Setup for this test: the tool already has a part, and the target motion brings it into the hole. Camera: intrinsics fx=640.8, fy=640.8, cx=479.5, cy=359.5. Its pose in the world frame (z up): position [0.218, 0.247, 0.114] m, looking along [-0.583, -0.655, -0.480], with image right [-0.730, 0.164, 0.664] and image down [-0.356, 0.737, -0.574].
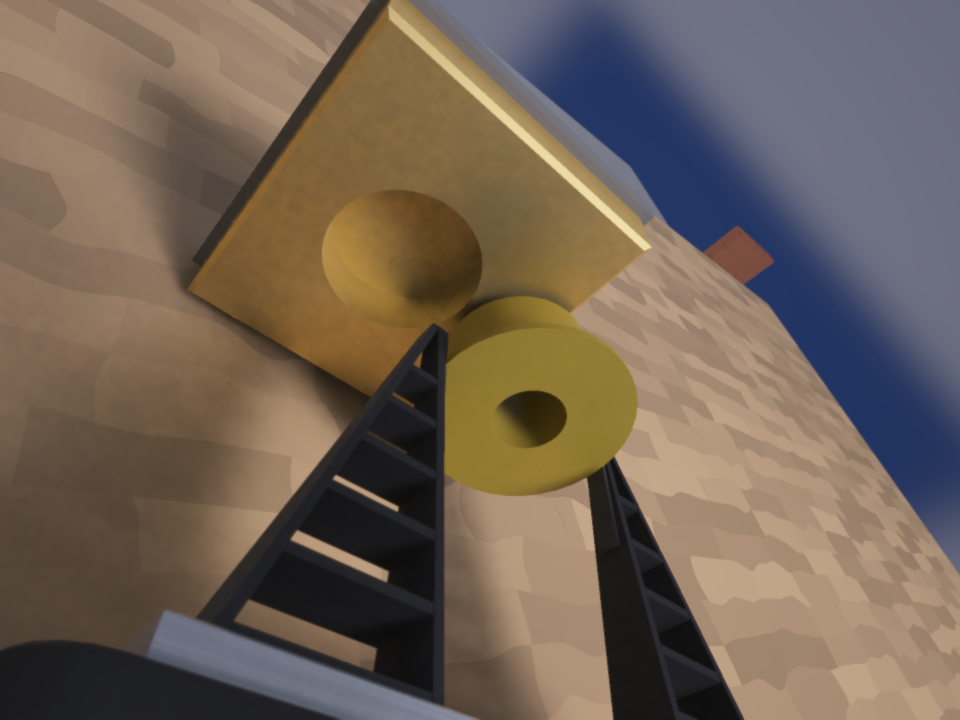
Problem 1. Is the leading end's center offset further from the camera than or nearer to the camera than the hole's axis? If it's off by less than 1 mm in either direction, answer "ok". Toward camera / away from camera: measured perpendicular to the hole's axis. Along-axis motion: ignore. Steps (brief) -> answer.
Leading end at (515, 358), hole at (402, 264)
Gap along the axis ≈ 3.8 mm
Pushed straight in, it lands at (514, 349)
Its miss has a component of 80.5 px further from the camera
Scale that way ≈ 3.34 px/mm
Offset = 80.5 / 3.34 = 24.1 mm
Final answer: further

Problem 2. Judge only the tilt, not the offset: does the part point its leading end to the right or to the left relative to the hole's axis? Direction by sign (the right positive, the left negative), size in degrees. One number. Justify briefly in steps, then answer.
Leading end at (515, 358)
20 mm back along its center line: (526, 409)
If it were straight, that would be at (519, 414)
The difference has a component of 6.6 px to the right
At about 4.37 px/mm, that's 6.6 / 4.37 = 1.5 mm
Its rear end leans asin(1.5 / 20) = 4° that way, so its leading end points to the left
Final answer: -4

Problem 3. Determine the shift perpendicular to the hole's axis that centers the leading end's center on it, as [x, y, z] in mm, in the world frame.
[36.1, -8.0, 1.1]

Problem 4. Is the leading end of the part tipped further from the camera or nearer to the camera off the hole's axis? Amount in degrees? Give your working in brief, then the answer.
If it were straight, the part would be seen about 40° from end-on
It's seen about 36° from end-on
Its rear end leans 40 - 36 = 4° nearer to the camera, so its leading end points further from the camera
Final answer: further, 4°

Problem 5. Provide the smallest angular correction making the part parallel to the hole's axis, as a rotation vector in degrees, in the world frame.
[-6, 1, 0]

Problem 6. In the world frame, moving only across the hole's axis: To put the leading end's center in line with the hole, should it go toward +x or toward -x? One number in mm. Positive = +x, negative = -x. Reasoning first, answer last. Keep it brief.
Move to the right ≈ -28.0 mm, along [-0.76, 0.17, 0.63]
Move further from the camera ≈ -24.1 mm, along [-0.61, 0.14, -0.78]
x: -28.0 × -0.76 + -24.1 × -0.61 = 36.0 mm
Final answer: 36.0

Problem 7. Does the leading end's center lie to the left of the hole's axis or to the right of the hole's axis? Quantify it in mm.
right, 28.0 mm
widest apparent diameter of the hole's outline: 161 px
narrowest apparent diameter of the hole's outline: 136 px
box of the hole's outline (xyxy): [322, 190, 482, 327]
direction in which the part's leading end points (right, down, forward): [-0.08, -0.58, 0.81]
